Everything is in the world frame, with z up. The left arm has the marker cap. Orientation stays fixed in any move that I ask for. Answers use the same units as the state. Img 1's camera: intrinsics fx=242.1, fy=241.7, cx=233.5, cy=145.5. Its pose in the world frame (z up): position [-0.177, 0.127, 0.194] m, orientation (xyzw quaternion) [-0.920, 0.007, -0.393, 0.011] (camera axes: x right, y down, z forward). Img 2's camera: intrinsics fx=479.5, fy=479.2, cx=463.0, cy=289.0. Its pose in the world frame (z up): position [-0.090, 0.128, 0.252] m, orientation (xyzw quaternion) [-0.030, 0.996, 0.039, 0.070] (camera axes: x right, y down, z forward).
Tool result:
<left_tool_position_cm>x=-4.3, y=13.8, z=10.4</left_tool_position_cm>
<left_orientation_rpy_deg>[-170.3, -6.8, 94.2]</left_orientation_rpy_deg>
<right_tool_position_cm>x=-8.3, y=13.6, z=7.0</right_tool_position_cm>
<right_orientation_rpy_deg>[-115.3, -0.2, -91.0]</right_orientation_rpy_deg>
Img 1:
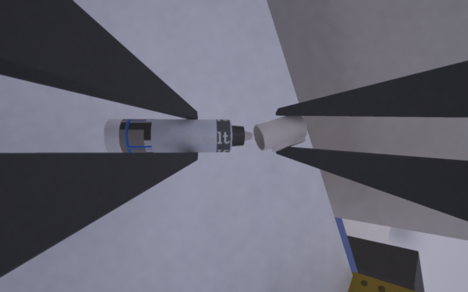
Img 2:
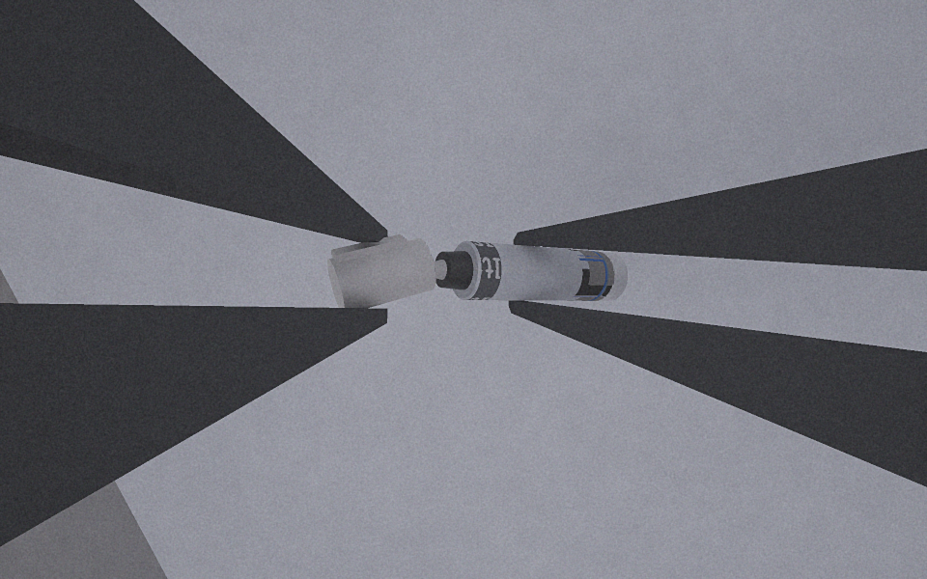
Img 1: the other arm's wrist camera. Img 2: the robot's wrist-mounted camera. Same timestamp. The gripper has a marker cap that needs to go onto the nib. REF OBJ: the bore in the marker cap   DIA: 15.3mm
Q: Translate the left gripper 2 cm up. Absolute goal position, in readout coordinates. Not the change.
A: x=-4.3, y=13.8, z=12.4

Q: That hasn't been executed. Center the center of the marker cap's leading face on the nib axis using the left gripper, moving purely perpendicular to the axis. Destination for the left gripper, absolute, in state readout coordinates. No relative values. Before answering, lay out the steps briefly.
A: Now at x=-4.3, y=13.8, z=10.4
Move by x=0.3, y=0.2, z=-0.4
x: -4.3 + 0.3 = -4.0
y: 13.8 + 0.2 = 14.0
z: 10.4 - 0.4 = 10.0
Answer: x=-4.0, y=14.0, z=10.0

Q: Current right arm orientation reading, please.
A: [-115.3, -0.2, -91.0]
